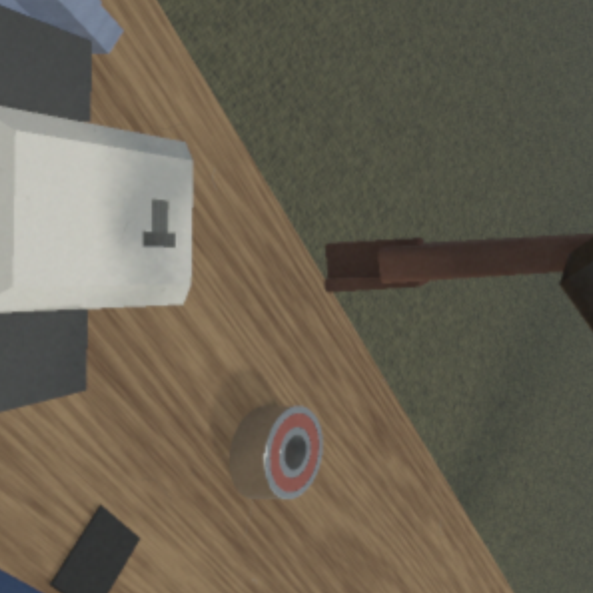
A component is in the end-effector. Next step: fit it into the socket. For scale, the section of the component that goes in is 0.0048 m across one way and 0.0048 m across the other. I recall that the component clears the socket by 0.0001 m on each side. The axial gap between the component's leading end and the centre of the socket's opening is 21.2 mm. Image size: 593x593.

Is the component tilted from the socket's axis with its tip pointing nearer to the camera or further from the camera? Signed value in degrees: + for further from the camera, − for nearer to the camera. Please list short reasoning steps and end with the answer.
If it were straight, the component would be seen about 63° from end-on
It's seen about 74° from end-on
Its back end leans 74 - 63 = 11° further from the camera, so its tip points nearer to the camera
Final answer: -11
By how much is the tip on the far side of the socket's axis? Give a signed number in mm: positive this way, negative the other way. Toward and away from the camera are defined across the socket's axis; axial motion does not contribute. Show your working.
Tip at (330, 266), socket at (160, 223)
Gap along the axis ≈ 21.2 mm
Pushed straight in, it lands at (110, 265)
Its miss has a component of 50.1 px nearer to the camera
Scale that way ≈ 6.95 px/mm
Offset = 50.1 / 6.95 = 7.2 mm
Final answer: -7.2
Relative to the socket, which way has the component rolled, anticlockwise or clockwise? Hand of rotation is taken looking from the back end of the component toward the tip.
anticlockwise
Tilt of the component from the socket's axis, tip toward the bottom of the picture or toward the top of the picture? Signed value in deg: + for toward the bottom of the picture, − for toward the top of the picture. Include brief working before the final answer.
Tip at (330, 266)
20 mm back along its center line: (540, 254)
If it were straight, that would be at (532, 268)
The difference has a component of 13.4 px toward the top of the picture
At about 9.67 px/mm, that's 13.4 / 9.67 = 1.4 mm
Its back end leans asin(1.4 / 20) = 4° that way, so its tip points toward the bottom of the picture
Final answer: +4
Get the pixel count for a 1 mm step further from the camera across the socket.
6.5
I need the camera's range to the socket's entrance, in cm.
13.4 cm
